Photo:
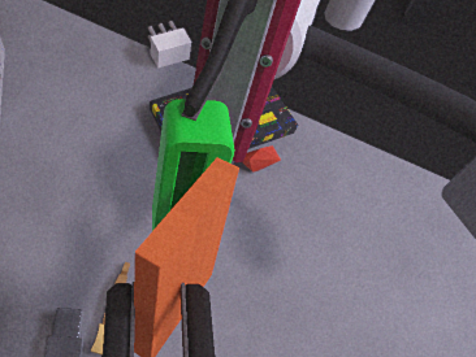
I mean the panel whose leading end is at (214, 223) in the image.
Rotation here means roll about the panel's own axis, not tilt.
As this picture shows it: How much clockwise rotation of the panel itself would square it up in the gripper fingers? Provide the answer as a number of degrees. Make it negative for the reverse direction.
-2
